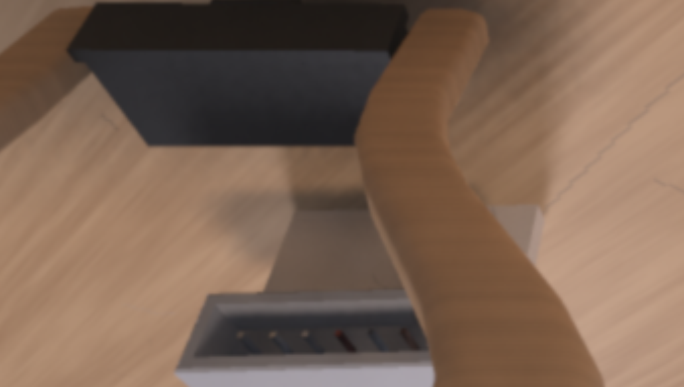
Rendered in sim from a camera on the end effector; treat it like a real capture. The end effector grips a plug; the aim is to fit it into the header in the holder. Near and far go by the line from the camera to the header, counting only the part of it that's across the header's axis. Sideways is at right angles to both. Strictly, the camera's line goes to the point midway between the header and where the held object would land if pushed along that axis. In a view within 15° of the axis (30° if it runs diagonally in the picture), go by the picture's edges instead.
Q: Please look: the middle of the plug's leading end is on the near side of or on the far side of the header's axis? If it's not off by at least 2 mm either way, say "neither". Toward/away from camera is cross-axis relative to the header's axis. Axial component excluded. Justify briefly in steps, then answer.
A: Leading end at [296, 126], header at [333, 326]
Gap along the axis ≈ 21.9 mm
Pushed straight in, it lands at [361, 225]
Its miss has a component of 69.2 px to the far side
Scale that way ≈ 5.9 px/mm
Offset = 69.2 / 5.9 = 11.7 mm
=> Far side

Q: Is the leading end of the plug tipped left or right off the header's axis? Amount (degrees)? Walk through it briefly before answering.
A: Leading end at [296, 126]
10 mm back along its center line: [265, 72]
If it were straight, that would be at [261, 72]
The difference has a component of 3.6 px right
At about 9.65 px/mm, that's 3.6 / 9.65 = 0.4 mm
Its back end leans asin(0.4 / 10) = 2° that way, so its leading end points left
=> Left, 2°

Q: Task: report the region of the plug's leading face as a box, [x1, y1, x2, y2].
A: [149, 104, 437, 148]

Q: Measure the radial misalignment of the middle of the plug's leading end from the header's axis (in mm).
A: 15.2 mm
